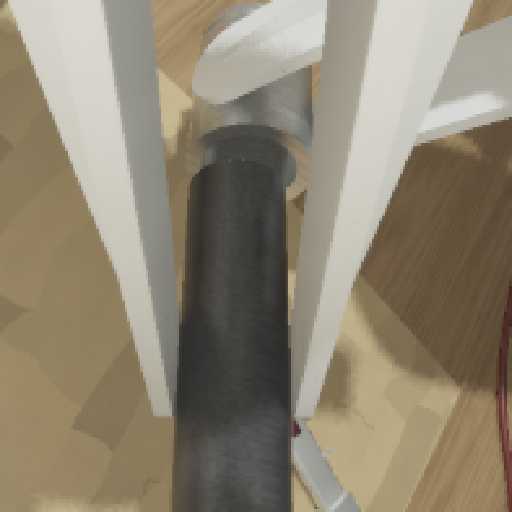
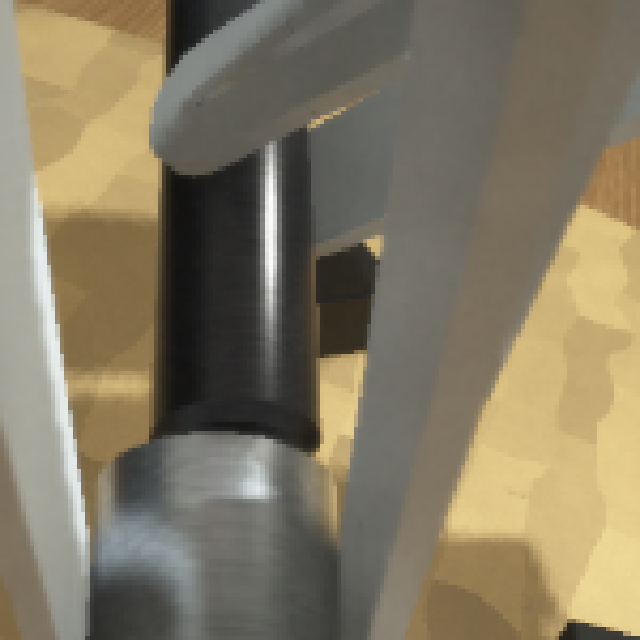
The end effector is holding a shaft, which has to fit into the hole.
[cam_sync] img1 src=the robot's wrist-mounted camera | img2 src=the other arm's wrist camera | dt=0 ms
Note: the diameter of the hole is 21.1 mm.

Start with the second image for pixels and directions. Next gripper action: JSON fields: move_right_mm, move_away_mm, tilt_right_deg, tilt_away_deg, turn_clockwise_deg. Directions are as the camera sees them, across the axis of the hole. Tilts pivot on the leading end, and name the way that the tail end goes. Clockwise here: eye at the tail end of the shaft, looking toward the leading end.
{"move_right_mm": -2.3, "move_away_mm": -1.1, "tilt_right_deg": 1, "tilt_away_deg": 3, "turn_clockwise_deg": 0}

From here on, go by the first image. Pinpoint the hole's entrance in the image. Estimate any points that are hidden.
[249, 168]

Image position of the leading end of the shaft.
[237, 185]

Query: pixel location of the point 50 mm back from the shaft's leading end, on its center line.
[233, 397]

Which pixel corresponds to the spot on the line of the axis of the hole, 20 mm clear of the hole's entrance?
[245, 241]

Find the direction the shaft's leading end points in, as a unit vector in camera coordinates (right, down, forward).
[0.03, -0.90, 0.44]

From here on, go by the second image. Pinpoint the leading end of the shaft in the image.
[235, 455]

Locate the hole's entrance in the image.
[216, 494]

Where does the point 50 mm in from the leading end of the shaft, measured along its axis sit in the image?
[235, 141]

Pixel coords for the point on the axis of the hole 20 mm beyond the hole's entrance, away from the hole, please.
[218, 352]

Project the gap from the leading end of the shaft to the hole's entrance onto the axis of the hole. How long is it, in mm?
6 mm

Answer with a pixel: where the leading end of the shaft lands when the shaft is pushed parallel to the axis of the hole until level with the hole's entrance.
[235, 499]

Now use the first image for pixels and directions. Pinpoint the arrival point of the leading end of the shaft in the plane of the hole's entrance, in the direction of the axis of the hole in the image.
[238, 165]

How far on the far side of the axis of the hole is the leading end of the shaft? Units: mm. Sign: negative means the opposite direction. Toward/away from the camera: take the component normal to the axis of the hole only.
-1

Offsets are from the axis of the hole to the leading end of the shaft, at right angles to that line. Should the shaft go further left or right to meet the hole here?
right

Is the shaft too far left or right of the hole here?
left

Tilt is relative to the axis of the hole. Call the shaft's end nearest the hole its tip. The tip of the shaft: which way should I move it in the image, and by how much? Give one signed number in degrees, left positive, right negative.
-2°

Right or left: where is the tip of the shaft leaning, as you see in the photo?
left
